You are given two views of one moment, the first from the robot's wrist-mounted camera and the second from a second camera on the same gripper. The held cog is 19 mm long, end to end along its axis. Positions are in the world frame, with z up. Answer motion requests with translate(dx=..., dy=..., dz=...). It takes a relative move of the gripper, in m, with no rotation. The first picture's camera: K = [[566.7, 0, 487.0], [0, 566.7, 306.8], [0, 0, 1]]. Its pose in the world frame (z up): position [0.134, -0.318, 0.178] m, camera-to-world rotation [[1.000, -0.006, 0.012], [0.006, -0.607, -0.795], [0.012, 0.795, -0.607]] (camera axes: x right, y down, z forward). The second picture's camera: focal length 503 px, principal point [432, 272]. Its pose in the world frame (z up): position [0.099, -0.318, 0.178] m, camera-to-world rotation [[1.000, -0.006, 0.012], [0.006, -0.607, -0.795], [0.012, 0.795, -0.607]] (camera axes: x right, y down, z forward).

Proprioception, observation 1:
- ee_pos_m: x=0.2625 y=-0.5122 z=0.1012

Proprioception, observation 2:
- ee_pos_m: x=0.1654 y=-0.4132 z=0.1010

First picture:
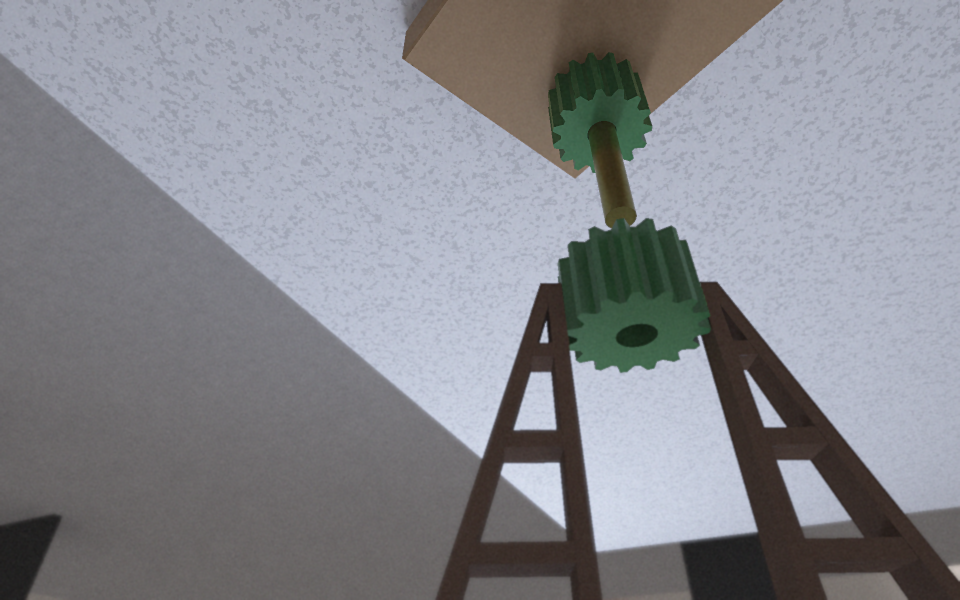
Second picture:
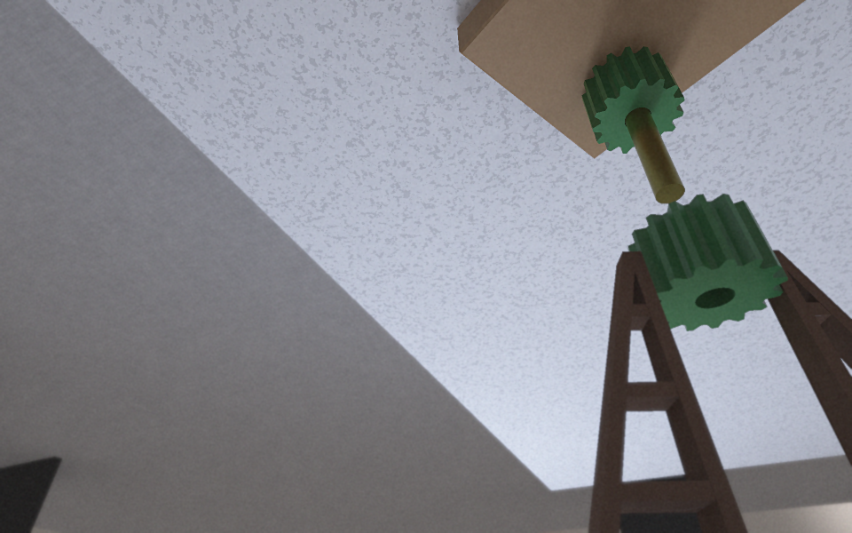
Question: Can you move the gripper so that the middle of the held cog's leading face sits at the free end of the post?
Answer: translate(dx=0.0043, dy=-0.0063, dz=-0.0215)
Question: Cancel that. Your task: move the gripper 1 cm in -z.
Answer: translate(dx=0.0000, dy=0.0000, dz=-0.0100)
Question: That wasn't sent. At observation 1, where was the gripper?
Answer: x=0.2625 y=-0.5122 z=0.1012
